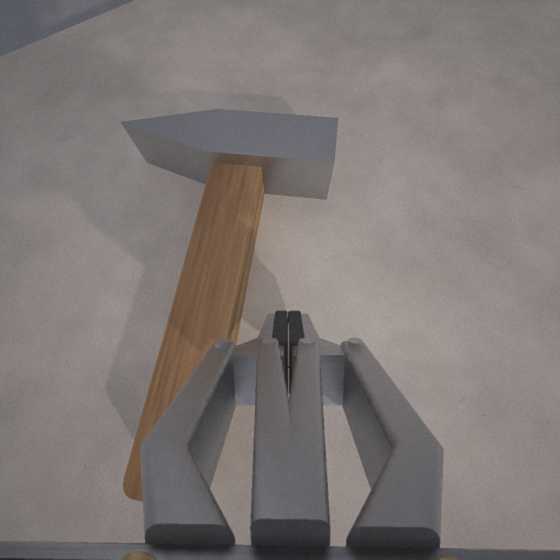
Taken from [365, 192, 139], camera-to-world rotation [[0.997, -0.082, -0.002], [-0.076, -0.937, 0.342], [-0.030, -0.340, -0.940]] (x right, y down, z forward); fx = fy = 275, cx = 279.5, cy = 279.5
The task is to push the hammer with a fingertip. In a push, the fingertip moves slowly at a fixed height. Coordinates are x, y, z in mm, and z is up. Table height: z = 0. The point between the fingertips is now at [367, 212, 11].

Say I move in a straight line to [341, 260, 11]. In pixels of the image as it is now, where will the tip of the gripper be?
[229, 243]

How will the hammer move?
It slides, and turns clockwise by about 20° (seen from above).

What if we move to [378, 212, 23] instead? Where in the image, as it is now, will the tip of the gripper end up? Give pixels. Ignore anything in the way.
[315, 325]

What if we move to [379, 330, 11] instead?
[290, 136]
